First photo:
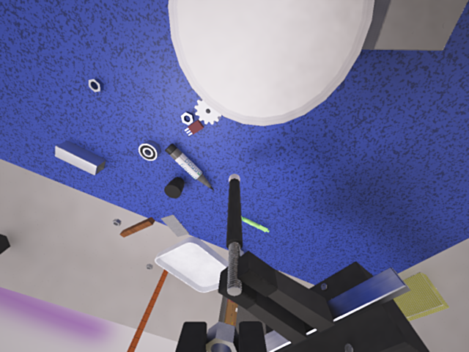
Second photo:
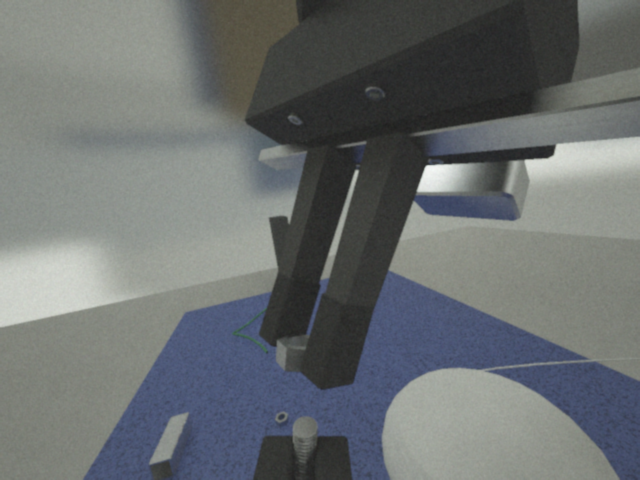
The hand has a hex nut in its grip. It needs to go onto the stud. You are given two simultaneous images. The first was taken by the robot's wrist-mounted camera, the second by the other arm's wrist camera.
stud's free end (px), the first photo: (234, 291)
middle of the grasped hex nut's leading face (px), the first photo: (224, 333)
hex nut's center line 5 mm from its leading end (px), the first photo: (222, 345)
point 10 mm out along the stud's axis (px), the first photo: (234, 312)
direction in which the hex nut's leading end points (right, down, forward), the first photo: [0.12, -0.27, 0.96]
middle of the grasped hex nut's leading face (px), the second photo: (298, 363)
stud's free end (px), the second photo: (305, 426)
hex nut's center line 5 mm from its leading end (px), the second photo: (300, 347)
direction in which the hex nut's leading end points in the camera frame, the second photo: [-0.07, 1.00, -0.06]
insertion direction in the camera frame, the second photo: [-0.02, 0.99, 0.17]
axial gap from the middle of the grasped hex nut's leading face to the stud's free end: 19 mm
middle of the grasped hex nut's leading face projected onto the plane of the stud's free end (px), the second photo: (298, 415)
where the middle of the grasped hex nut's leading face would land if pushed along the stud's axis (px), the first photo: (225, 290)
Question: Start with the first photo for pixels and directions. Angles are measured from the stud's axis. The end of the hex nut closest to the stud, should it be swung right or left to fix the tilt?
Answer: It should be swung left.
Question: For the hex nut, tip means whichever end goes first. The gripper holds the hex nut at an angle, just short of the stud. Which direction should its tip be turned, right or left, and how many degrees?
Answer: Left, 8 degrees
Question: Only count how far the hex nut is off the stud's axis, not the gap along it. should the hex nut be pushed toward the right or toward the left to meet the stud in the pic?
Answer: toward the right
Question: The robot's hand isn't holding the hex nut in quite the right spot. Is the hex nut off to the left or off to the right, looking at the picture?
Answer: It's off to the left.
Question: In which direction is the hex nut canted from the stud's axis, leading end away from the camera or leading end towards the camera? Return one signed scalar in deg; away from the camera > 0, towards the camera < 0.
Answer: 11
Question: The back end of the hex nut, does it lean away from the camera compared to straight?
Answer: No
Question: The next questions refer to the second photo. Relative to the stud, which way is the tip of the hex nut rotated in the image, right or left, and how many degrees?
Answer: Left, 4 degrees
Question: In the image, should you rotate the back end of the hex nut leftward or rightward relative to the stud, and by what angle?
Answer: Leftward, 4°
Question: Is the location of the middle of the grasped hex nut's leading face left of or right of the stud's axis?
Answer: left
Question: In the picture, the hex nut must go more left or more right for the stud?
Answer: More right
